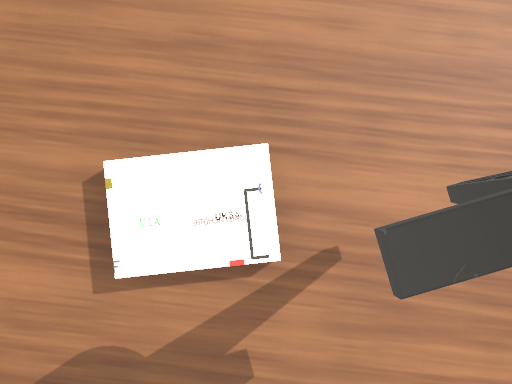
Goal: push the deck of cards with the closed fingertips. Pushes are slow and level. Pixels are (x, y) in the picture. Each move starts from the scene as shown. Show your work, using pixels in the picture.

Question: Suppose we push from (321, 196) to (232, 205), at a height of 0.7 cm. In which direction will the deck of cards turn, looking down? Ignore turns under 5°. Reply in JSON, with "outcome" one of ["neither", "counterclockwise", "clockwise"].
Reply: Center of mass: (193, 210)
The line of the push goes through the center of mass.
That leaves almost no lever to turn it.
Answer: {"outcome": "neither"}

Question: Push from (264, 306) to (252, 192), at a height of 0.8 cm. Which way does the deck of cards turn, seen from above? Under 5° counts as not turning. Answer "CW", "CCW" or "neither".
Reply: Center of mass: (193, 210)
Looking along the push, its line passes 3.1 cm right of the center of mass.
Pushing on the right turns it counterclockwise.
Answer: CCW

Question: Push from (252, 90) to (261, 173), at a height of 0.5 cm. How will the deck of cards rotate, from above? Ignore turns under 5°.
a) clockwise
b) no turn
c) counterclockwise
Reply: Center of mass: (193, 210)
Looking along the push, its line passes 3.7 cm left of the center of mass.
Pushing on the left turns it clockwise.
Answer: a
